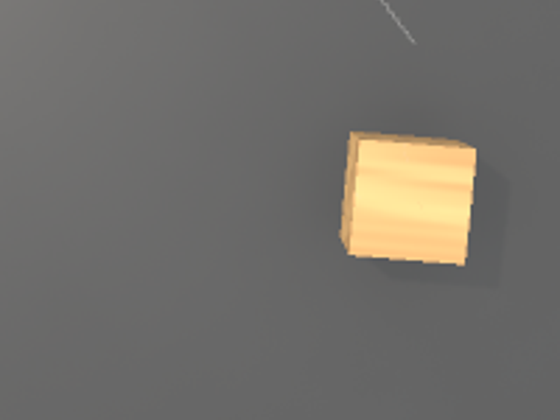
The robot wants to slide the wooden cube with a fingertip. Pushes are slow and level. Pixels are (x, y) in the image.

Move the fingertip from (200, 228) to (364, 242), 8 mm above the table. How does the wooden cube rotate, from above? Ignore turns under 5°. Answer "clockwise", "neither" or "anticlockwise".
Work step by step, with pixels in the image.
In the image, it goes mostly right.
The center of mass is at (405, 195).
The push's line passes below the center of mass.
Pushing right, below the center of mass, turns it counterclockwise.
Answer: anticlockwise
